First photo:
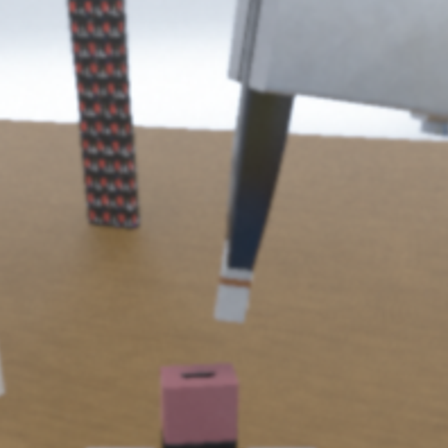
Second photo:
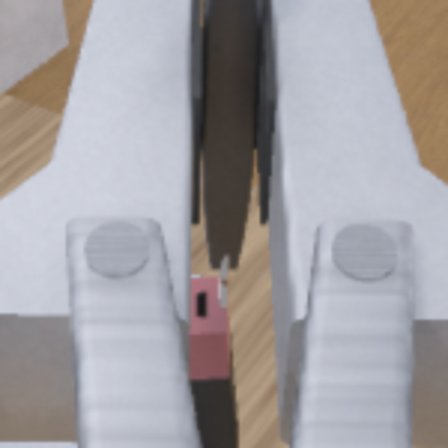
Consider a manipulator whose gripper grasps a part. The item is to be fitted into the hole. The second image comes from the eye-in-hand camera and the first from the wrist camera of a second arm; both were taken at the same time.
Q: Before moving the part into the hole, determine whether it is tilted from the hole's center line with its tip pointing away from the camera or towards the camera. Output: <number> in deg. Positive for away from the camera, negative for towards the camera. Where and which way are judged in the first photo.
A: -6

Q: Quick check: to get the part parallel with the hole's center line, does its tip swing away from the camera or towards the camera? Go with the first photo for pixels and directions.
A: away

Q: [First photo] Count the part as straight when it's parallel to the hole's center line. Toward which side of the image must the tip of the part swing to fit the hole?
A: Right

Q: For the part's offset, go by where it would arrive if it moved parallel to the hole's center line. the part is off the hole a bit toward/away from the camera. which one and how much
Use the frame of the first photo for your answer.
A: away, 3.4 mm

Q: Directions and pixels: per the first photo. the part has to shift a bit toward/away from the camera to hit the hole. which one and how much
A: toward, 3.4 mm

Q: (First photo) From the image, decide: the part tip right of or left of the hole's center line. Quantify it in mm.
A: right, 3.7 mm

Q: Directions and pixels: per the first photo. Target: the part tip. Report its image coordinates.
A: (229, 320)

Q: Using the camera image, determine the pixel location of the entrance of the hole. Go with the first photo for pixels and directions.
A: (198, 375)

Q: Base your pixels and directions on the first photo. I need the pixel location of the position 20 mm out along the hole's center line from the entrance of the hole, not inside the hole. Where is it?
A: (198, 209)

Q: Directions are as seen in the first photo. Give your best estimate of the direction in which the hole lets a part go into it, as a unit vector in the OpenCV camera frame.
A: [0.01, 0.88, 0.48]

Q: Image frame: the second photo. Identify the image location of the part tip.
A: (222, 294)

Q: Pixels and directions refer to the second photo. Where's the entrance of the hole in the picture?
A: (201, 304)

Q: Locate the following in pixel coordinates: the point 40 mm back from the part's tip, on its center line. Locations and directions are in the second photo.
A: (231, 31)

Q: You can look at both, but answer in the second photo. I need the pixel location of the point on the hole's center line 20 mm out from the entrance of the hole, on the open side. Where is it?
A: (188, 173)

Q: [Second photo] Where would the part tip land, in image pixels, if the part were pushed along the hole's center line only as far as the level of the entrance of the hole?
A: (225, 330)

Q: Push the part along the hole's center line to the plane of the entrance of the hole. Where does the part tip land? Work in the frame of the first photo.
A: (229, 363)
